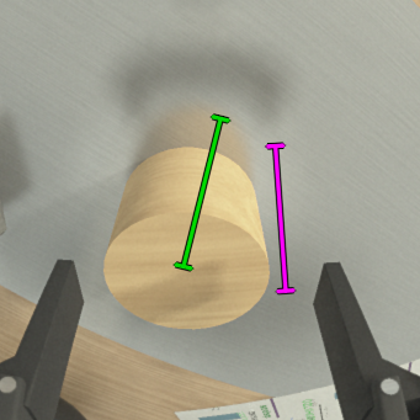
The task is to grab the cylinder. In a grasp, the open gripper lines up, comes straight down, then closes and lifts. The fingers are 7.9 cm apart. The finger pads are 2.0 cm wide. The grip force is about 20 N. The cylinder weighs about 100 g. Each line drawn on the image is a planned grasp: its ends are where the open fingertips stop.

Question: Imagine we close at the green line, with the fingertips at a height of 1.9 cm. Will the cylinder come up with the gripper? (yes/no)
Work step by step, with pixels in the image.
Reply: Open fingertips: (183, 266) and (220, 118)
Way in: a finger hits the cylinder at (158, 310).
Answer: no
